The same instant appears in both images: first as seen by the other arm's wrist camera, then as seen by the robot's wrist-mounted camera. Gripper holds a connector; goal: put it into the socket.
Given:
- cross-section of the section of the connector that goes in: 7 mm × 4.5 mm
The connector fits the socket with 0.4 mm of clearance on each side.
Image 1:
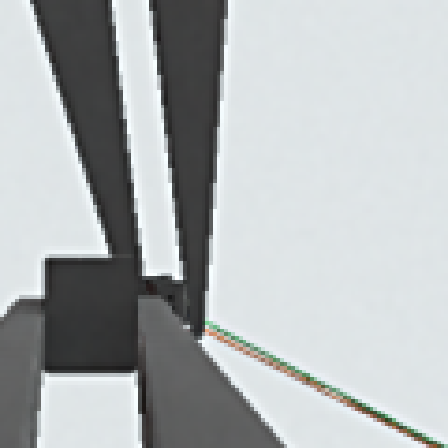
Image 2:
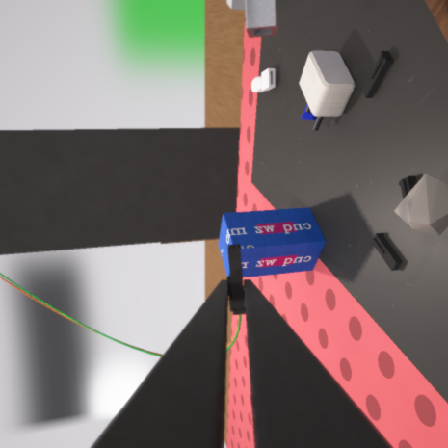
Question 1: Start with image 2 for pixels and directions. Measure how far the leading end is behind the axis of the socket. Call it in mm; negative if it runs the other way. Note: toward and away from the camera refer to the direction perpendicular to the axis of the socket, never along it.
2.4
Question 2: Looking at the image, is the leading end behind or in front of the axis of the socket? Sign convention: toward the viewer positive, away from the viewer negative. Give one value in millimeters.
-2.4
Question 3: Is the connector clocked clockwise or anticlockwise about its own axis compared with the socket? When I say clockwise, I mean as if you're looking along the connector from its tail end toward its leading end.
Clockwise
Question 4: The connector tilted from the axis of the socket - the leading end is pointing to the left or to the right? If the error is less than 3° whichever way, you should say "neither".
neither
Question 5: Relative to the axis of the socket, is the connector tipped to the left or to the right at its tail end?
Right
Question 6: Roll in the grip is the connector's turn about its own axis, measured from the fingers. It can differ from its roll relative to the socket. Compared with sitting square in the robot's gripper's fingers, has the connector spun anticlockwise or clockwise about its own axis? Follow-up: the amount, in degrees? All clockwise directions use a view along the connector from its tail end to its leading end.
Anticlockwise, 1°
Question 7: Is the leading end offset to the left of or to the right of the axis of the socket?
Left
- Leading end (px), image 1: [171, 303]
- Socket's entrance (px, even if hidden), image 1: [89, 308]
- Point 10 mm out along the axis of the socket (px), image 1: [89, 306]
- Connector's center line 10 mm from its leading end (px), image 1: [166, 302]
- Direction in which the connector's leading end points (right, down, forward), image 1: [0.04, 0.03, -1.00]
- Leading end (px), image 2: [233, 246]
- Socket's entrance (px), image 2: [262, 31]
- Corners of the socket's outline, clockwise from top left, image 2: [252, 29], [270, 27], [271, 34], [254, 35]
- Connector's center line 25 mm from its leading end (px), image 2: [239, 308]
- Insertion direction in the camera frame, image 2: [-0.05, -0.94, -0.33]
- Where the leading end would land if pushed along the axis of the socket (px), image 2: [222, 36]
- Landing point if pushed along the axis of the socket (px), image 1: [202, 319]
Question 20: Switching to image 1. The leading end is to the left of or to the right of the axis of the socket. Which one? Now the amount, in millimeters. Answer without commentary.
Right, 12.7 mm
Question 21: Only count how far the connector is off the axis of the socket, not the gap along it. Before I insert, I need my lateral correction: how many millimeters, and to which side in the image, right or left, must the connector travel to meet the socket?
12.7 mm, left
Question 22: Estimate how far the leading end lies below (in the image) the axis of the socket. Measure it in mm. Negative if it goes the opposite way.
1.2
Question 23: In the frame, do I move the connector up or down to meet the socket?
up
